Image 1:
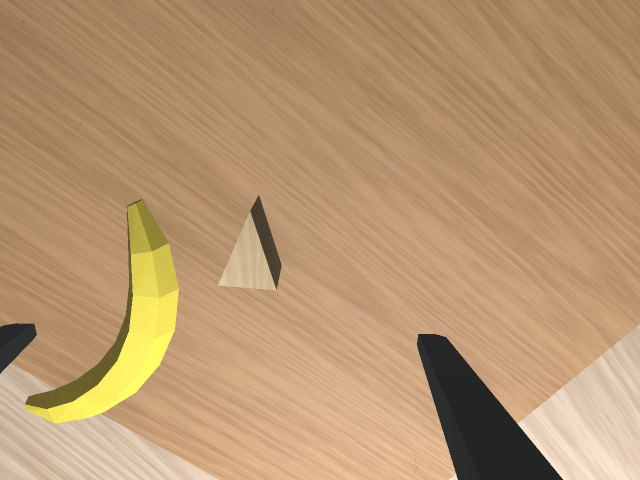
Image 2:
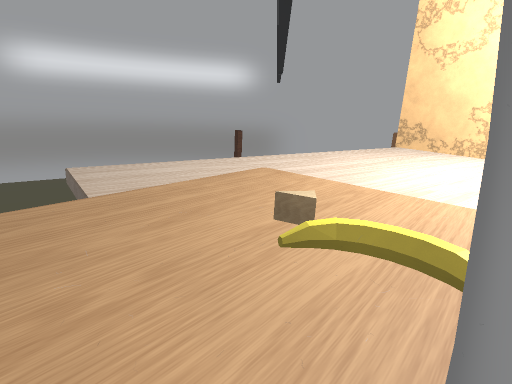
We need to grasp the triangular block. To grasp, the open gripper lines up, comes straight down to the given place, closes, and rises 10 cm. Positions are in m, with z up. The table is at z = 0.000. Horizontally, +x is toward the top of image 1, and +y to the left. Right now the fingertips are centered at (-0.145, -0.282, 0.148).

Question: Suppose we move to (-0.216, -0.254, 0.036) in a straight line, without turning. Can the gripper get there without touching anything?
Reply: Yes.
